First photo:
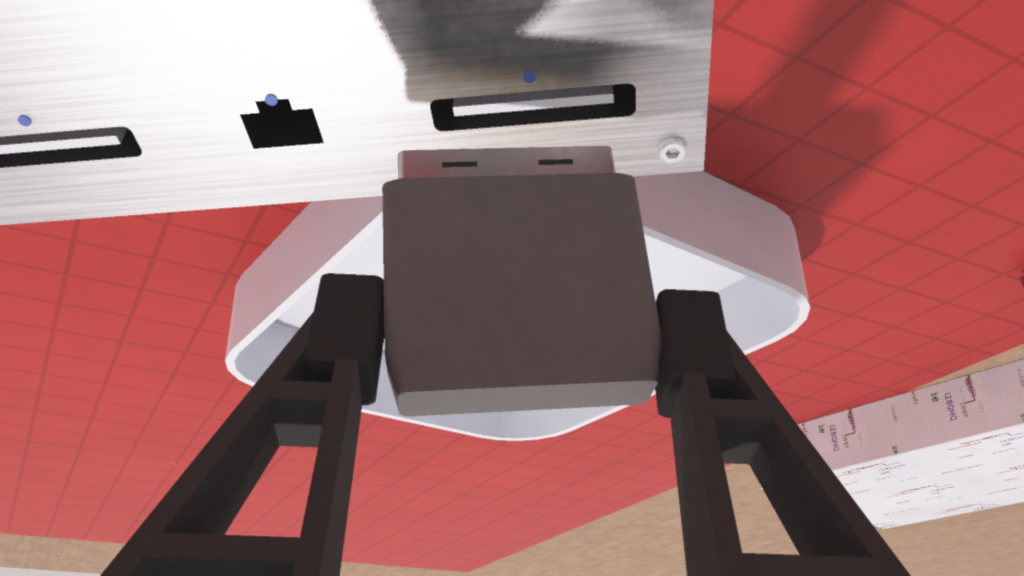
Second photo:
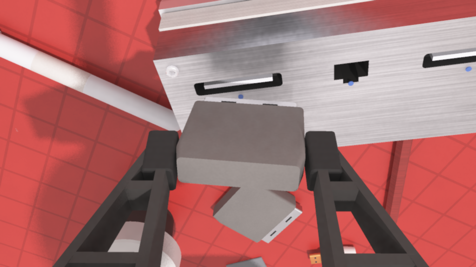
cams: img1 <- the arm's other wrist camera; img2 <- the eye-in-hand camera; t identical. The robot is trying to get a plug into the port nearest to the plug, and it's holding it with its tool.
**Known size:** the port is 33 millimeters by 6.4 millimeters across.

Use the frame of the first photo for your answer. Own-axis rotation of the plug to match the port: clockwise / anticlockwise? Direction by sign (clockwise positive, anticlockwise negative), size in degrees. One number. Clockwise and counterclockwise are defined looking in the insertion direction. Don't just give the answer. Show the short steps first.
Across its leading end, its midline runs from [397, 160] to [609, 155]
Matched to the port, that would run from [400, 171] to [611, 145]
So it's rolled about 10° clockwise
So: -10
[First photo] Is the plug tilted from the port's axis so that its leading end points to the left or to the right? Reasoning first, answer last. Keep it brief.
Leading end at [505, 158]
30 mm back along its center line: [521, 337]
If it were straight, that would be at [501, 306]
The difference has a component of 19.6 px to the right
At about 7.53 px/mm, that's 19.6 / 7.53 = 2.6 mm
Its rear end leans asin(2.6 / 30) = 5° that way, so its leading end points to the left
So: Left
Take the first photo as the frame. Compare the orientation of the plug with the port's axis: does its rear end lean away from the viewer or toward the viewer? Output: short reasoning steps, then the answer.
If it were straight, the plug would be seen about 39° from end-on
It's seen about 54° from end-on
Its rear end leans 54 - 39 = 15° away from the viewer, so its leading end points toward the viewer
So: Away
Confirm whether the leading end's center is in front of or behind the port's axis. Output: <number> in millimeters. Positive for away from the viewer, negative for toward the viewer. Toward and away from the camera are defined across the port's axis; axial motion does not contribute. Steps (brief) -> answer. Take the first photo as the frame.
The first photo: leading end at [505, 158], port at [532, 108]
The second photo: leading end at [249, 106], port at [238, 84]
Let g be the gap along the axis, d the offset away from the first photo's camera, and s the offset to the right in the first photo
s ≈ -4.3 mm
In the first photo it looks 7.4 mm out along the axis: 0.59 g + 0.81 d + 0.02 s = 7.4
In the second photo it looks 7.6 mm out along the axis: 0.65 g - 0.76 d + 0.06 s = 7.6
Solving: g = 12.4 mm, d = 0.2 mm
So: 0.2
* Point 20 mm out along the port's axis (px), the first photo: [533, 190]
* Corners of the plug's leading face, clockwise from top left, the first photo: [397, 149], [613, 144], [607, 166], [398, 171]
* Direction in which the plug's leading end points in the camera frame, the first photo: [-0.08, -0.88, 0.46]
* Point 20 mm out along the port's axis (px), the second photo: [237, 123]
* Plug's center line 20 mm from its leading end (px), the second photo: [244, 137]
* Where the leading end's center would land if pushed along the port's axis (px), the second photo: [249, 83]
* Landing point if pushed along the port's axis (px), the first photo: [506, 109]
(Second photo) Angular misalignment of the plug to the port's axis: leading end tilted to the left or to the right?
Right
